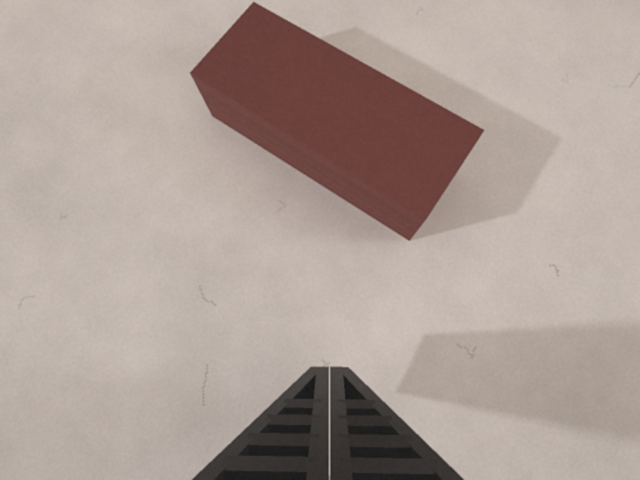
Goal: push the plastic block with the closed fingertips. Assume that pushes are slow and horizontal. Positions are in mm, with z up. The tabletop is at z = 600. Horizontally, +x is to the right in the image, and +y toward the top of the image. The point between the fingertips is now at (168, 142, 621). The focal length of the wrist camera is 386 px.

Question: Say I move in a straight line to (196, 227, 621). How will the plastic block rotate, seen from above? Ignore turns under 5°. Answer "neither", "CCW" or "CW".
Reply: CCW

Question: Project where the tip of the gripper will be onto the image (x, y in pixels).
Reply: (410, 115)

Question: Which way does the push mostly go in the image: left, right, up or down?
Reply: up

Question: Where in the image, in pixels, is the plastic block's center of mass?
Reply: (332, 122)

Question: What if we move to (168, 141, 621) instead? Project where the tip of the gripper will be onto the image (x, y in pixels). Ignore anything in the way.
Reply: (329, 397)

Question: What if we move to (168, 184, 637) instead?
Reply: (328, 229)

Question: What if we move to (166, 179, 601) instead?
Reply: (322, 272)

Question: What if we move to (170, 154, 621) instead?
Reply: (336, 346)

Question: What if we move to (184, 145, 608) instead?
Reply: (382, 378)
